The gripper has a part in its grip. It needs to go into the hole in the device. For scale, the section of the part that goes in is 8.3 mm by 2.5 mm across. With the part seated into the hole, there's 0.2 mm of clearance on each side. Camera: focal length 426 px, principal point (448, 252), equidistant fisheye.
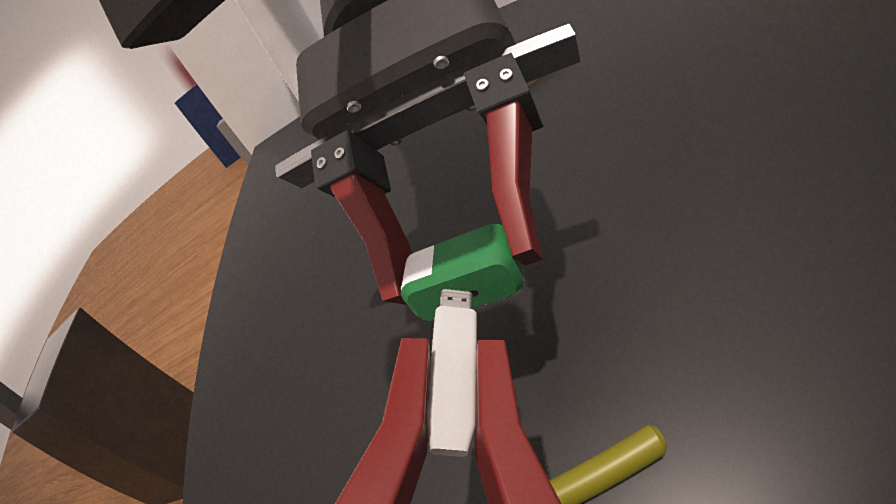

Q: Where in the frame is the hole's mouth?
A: (464, 296)
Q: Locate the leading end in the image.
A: (456, 293)
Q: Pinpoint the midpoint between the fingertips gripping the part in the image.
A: (452, 361)
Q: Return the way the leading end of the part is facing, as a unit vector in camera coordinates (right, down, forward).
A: [0.05, -0.67, 0.74]
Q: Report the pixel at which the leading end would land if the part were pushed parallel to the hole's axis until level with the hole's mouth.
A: (457, 273)
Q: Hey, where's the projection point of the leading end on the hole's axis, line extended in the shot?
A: (464, 316)
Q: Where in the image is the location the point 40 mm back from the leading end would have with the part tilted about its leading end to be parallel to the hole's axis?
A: (452, 429)
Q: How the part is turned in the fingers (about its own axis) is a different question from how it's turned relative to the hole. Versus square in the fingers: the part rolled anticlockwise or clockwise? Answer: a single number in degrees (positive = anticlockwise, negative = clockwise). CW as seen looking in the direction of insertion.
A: -6.4
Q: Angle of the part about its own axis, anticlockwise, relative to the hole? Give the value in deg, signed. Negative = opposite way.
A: -33.2
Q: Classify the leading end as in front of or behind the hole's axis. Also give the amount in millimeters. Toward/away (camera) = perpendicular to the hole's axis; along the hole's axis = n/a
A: in front, 9.0 mm
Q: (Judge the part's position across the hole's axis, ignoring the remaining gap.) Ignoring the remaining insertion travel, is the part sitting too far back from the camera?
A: No.
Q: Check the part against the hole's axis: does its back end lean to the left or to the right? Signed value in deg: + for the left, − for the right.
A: 0.7
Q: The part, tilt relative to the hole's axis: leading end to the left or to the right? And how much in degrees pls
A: right, 0.7 degrees
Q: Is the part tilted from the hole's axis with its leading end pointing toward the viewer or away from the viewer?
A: toward
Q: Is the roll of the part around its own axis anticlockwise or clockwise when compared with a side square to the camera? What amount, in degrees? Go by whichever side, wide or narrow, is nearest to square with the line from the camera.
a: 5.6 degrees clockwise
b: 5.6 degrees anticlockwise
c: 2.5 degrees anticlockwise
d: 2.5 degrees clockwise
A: a
